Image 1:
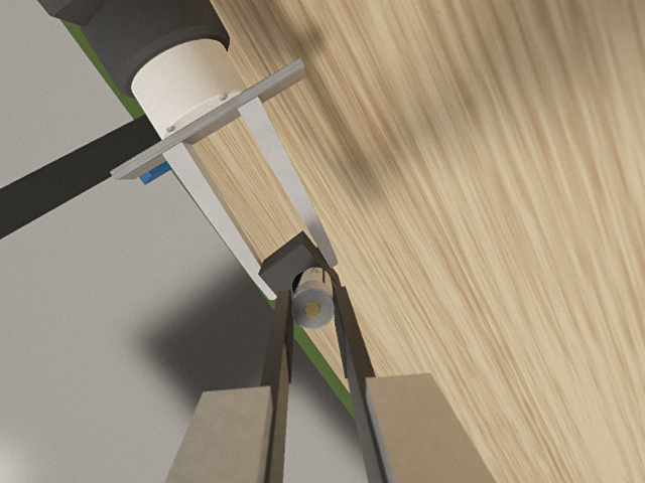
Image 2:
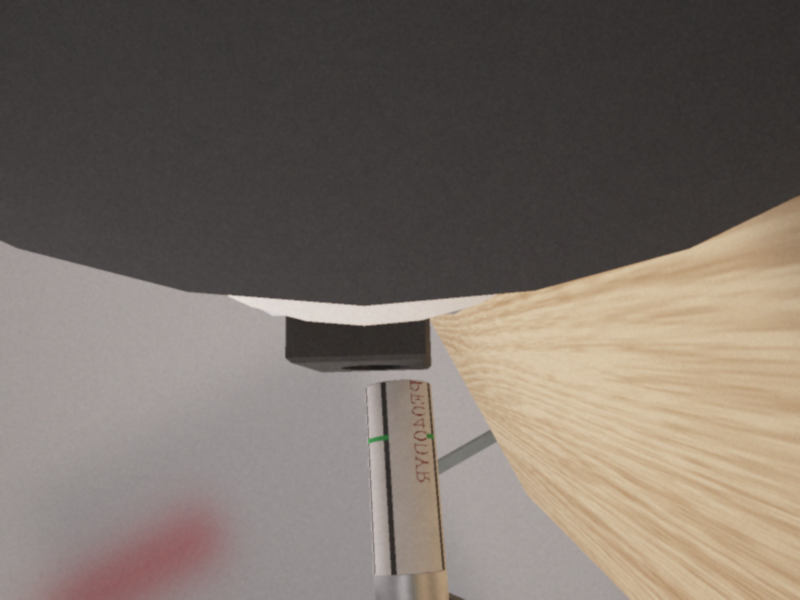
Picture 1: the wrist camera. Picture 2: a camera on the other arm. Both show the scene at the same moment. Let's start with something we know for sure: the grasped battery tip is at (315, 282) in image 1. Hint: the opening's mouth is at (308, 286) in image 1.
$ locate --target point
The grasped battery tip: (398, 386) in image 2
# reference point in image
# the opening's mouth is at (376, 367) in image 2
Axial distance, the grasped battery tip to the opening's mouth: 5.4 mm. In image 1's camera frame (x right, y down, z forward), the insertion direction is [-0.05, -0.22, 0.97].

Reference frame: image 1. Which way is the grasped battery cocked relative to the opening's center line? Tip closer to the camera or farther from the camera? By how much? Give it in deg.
10° farther
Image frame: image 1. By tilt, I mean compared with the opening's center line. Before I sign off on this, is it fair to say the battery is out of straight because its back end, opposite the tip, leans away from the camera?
No
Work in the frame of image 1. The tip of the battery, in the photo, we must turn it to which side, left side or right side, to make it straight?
left
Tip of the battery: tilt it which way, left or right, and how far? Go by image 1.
2° to the left
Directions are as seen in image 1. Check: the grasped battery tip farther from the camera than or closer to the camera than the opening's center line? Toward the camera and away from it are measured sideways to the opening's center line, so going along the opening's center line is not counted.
Closer
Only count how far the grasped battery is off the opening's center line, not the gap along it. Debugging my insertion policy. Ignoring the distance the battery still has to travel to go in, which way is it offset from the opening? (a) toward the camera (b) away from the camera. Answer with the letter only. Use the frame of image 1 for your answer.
a
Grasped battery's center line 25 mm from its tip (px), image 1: (314, 290)
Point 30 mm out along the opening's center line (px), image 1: (308, 305)
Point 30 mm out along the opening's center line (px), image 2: (377, 478)
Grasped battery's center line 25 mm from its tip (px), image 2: (404, 480)
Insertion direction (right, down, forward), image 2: [-0.02, -0.98, 0.19]
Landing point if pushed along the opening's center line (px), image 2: (397, 366)
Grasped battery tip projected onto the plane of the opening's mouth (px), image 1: (315, 279)
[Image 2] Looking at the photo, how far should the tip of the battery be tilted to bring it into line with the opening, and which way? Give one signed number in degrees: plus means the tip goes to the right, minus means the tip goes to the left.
2°
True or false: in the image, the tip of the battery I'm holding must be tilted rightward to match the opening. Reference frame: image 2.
True
